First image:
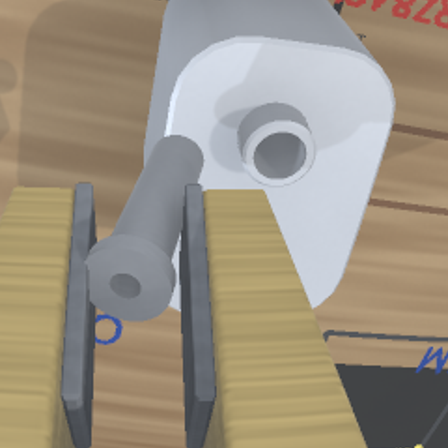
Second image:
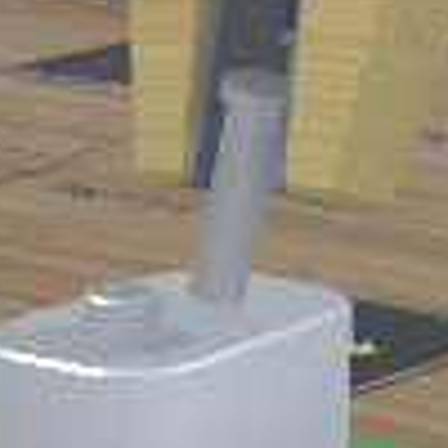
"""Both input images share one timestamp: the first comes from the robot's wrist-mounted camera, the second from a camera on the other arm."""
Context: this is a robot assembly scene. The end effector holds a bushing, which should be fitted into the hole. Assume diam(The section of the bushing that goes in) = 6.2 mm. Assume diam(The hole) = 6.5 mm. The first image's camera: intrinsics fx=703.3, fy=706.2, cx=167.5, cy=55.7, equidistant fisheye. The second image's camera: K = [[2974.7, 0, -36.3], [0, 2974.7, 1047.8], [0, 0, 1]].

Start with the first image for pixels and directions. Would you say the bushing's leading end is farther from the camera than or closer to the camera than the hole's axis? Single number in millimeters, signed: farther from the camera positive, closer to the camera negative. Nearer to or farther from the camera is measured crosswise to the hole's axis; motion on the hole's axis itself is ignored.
-3.3
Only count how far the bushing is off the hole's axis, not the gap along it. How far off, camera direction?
3.3 mm too close to the camera.
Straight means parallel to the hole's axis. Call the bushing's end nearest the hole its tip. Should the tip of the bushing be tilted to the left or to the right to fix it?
The tip should be tilted to the left.
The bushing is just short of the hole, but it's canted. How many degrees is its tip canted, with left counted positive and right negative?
-13°
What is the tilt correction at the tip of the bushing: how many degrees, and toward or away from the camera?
4° toward the camera
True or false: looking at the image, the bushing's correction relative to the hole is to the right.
True
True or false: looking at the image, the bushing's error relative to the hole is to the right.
False
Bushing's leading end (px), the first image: [177, 158]
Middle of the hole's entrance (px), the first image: [280, 156]
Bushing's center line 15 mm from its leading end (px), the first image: [148, 231]
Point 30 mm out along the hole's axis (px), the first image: [339, 329]
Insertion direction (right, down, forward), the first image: [-0.03, -0.37, 0.93]
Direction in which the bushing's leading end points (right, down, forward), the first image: [0.21, -0.35, 0.91]
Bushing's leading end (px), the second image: [216, 295]
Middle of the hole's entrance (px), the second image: [123, 290]
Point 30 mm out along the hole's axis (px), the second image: [119, 11]
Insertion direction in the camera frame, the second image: [0.04, 0.88, 0.47]
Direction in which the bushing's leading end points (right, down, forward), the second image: [-0.15, 0.79, 0.59]
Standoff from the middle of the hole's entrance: 0.9 mm
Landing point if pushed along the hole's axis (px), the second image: [216, 303]
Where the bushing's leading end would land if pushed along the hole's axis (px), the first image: [177, 154]
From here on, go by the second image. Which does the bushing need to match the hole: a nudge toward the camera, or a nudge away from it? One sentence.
It needs a nudge away from the camera.
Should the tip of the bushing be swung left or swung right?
It should be swung right.
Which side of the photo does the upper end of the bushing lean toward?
The right.
